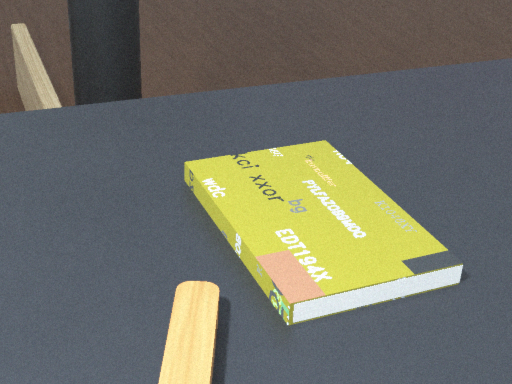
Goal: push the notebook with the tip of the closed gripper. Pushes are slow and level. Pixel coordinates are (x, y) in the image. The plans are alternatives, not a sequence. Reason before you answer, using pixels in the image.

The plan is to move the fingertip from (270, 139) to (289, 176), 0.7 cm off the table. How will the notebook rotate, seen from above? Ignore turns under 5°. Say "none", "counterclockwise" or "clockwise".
Center of mass: (309, 217)
The line of the push goes through the center of mass.
That leaves almost no lever to turn it.
Answer: none

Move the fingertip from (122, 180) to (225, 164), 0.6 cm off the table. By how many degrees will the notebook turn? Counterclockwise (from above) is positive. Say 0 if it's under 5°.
Center of mass: (309, 217)
Looking along the push, its line passes 6.7 cm left of the center of mass.
Pushing on the left turns it clockwise.
Answer: -17

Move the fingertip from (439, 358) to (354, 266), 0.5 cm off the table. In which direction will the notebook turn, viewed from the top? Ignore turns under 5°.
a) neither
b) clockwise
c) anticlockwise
Center of mass: (309, 217)
Looking along the push, its line passes 0.1 cm right of the center of mass.
That leaves almost no lever to turn it.
Answer: a

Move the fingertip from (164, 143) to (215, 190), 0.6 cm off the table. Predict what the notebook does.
Center of mass: (309, 217)
Looking along the push, its line passes 2.9 cm right of the center of mass.
Pushing on the right turns it counterclockwise.
Answer: It slides, and turns counterclockwise by about 10° (seen from above).

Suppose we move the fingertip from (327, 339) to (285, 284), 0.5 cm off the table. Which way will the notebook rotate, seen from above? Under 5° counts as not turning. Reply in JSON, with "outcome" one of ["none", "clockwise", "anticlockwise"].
Center of mass: (309, 217)
Looking along the push, its line passes 3.5 cm left of the center of mass.
Pushing on the left turns it clockwise.
Answer: {"outcome": "clockwise"}

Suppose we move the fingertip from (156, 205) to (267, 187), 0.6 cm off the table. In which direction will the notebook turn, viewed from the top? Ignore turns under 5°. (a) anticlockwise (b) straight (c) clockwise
Center of mass: (309, 217)
Looking along the push, its line passes 3.5 cm left of the center of mass.
Pushing on the left turns it clockwise.
Answer: c
